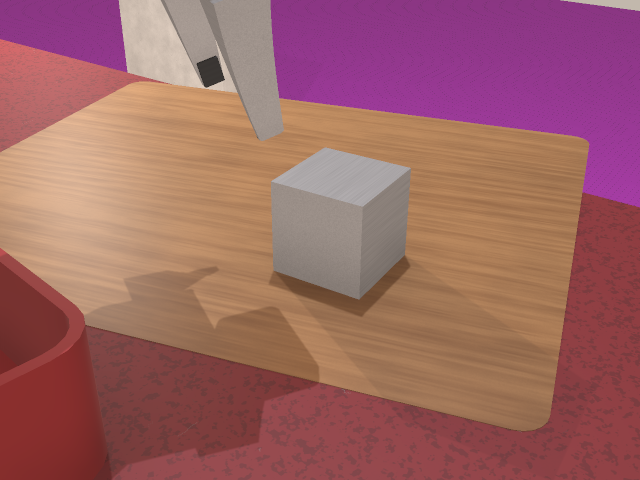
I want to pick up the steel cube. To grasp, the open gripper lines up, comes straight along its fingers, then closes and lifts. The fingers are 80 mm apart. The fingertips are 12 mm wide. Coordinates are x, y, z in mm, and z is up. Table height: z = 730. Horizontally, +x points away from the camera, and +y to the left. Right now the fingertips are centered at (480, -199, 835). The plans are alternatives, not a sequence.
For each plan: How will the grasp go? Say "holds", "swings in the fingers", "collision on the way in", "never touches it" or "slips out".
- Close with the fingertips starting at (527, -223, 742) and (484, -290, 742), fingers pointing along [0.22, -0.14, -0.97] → holds
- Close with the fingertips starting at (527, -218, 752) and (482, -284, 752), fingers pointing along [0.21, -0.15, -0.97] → holds
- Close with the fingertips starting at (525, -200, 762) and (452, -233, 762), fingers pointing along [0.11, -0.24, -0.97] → slips out
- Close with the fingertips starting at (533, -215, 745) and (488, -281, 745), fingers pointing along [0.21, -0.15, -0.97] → holds
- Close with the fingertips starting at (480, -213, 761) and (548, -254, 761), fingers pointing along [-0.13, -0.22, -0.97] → swings in the fingers
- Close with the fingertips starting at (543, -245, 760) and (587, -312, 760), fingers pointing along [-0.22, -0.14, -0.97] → collision on the way in
